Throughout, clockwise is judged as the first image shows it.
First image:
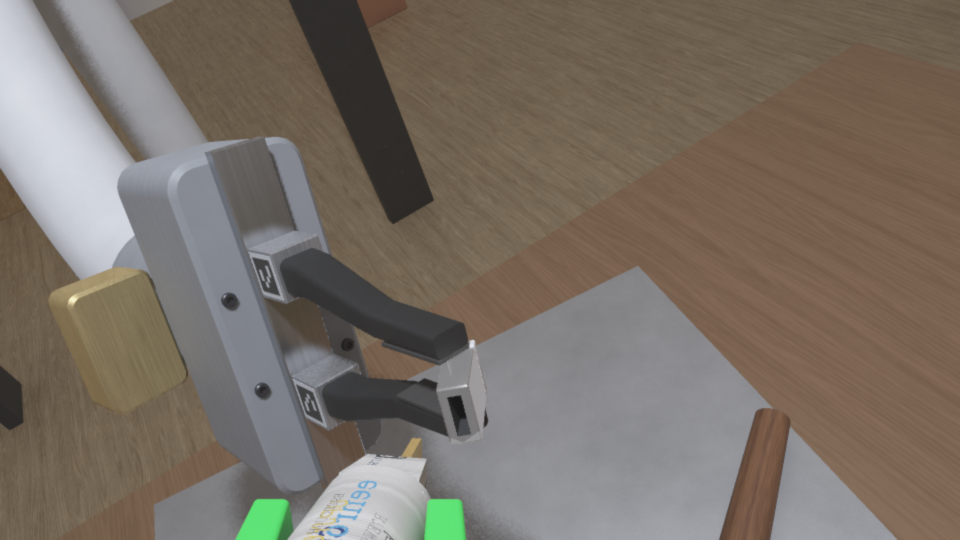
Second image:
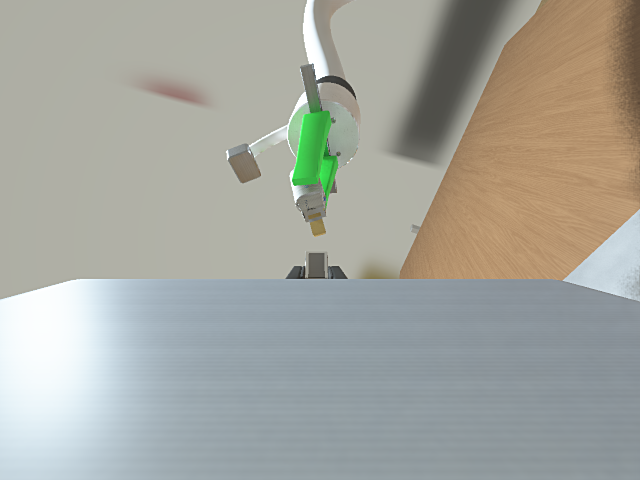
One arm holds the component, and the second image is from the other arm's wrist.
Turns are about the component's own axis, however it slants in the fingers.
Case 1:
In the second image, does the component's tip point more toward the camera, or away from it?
Toward

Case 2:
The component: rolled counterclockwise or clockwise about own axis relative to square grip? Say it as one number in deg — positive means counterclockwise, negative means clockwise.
-1
